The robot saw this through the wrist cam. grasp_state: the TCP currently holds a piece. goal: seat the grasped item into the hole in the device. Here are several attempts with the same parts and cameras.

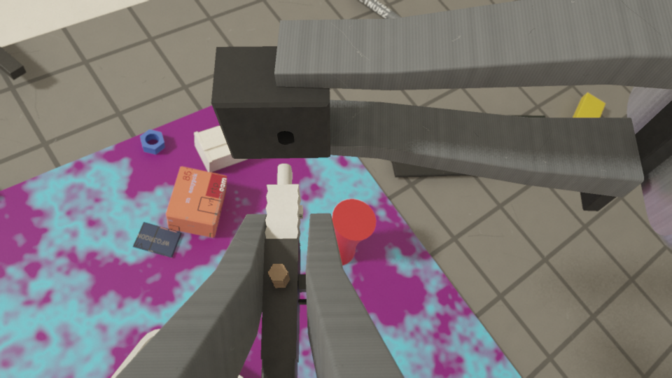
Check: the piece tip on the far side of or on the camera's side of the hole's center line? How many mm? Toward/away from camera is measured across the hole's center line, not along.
0.0 mm
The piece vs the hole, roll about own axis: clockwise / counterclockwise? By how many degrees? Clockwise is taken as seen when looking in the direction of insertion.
0°
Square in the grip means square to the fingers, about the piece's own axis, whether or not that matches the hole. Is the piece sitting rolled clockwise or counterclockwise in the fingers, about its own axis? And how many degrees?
0°

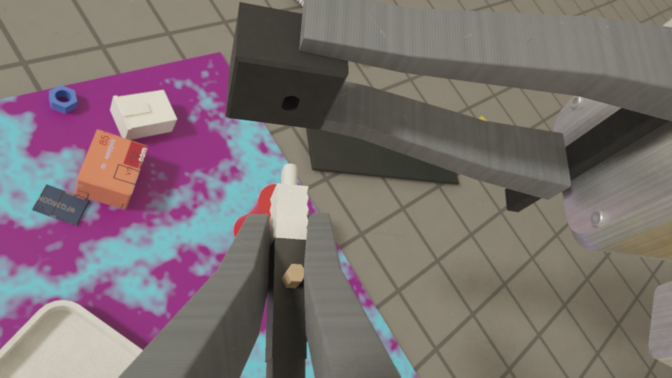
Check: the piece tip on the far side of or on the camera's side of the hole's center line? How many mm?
far side, 0.2 mm
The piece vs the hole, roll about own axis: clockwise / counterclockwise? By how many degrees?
0°
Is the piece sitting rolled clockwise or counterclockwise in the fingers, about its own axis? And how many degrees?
clockwise, 16°

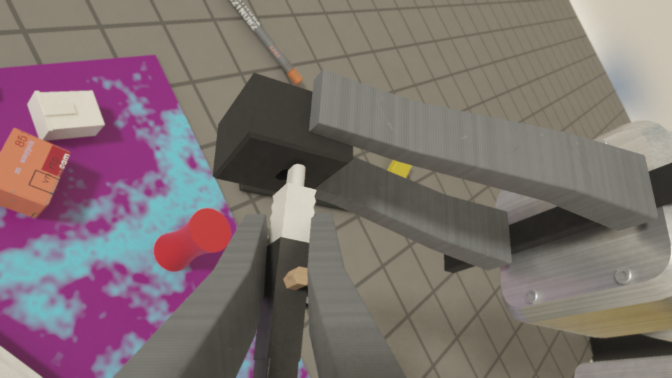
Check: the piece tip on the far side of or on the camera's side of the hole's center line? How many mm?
camera's side, 6.1 mm
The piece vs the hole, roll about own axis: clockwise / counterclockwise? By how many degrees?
counterclockwise, 3°
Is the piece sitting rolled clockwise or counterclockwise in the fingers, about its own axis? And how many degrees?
clockwise, 26°

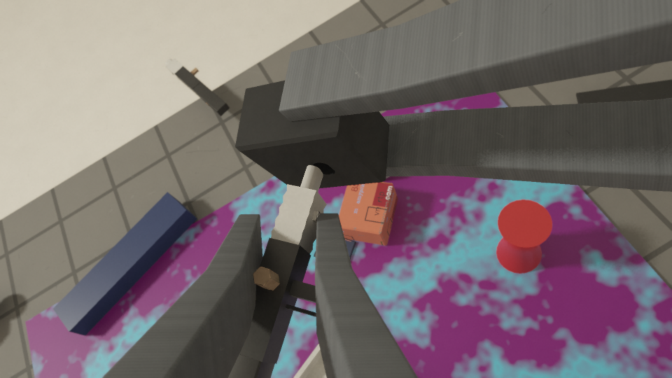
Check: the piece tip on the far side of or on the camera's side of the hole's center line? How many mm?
far side, 0.3 mm
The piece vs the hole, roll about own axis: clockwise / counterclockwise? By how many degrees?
clockwise, 14°
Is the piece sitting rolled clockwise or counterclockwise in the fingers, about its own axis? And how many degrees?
counterclockwise, 14°

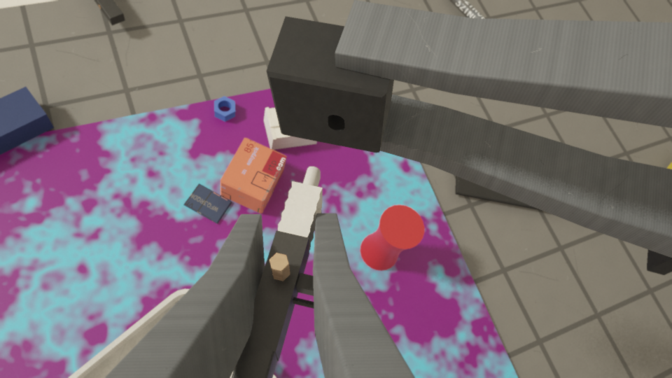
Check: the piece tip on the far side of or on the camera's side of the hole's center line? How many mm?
far side, 8.0 mm
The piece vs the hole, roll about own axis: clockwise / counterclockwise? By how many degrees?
clockwise, 2°
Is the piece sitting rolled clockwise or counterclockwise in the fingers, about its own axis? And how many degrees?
clockwise, 2°
